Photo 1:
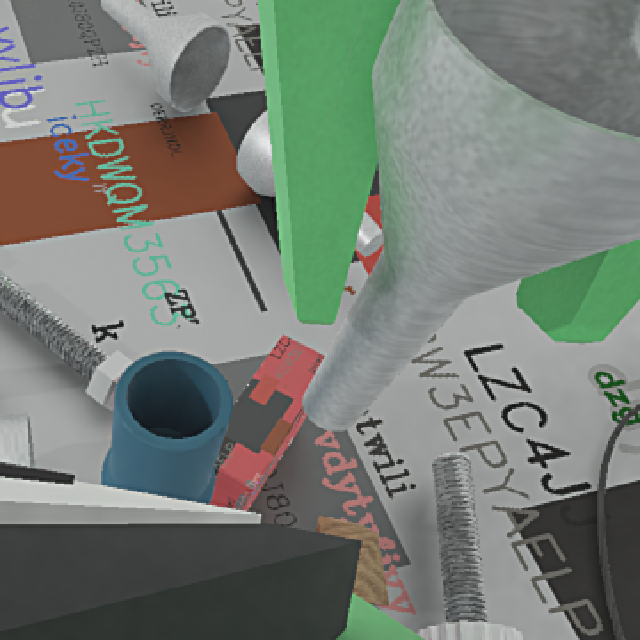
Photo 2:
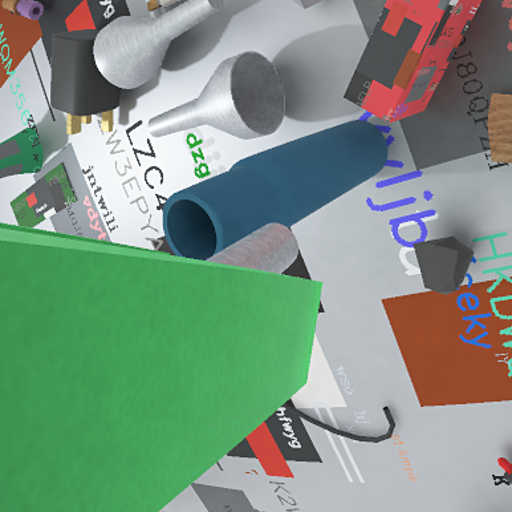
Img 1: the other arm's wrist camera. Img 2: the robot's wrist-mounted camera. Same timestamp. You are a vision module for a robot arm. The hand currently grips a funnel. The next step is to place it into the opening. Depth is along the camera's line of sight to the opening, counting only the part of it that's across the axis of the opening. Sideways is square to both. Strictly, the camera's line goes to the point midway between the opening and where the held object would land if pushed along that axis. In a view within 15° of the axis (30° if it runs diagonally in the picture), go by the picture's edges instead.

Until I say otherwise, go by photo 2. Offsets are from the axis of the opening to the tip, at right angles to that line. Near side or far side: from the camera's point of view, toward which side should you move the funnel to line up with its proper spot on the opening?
Far side
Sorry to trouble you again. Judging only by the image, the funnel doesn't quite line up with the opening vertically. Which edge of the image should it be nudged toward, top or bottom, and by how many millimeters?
Top, 14 mm
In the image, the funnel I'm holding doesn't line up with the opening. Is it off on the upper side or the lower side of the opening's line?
lower
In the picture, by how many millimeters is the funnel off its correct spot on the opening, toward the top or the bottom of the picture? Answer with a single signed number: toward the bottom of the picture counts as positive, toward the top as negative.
+14 mm
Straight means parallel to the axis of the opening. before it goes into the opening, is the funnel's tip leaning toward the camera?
no
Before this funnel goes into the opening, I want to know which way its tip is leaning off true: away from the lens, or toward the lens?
Away from the lens
